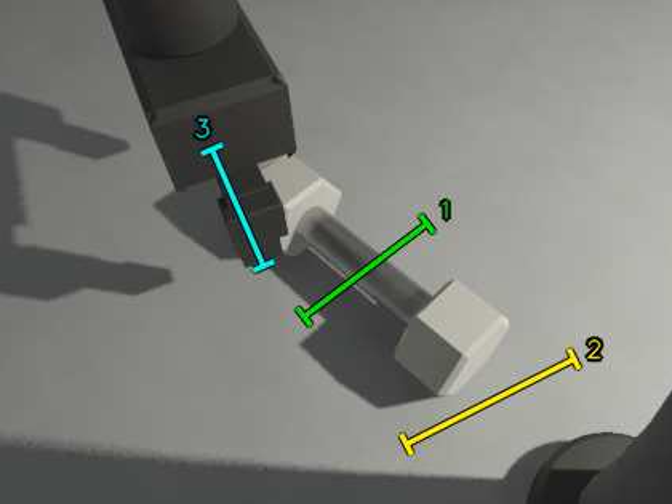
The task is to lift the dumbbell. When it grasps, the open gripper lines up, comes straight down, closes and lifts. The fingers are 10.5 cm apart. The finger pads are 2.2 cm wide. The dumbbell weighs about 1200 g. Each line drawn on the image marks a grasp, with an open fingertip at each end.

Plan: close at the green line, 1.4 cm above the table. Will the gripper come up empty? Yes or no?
No
